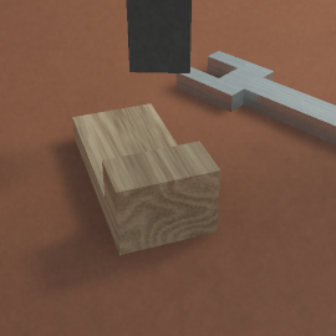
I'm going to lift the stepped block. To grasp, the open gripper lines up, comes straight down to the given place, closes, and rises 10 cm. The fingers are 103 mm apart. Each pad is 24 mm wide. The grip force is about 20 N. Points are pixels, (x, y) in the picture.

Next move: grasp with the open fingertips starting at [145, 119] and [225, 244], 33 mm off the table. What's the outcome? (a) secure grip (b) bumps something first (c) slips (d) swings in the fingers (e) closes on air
a
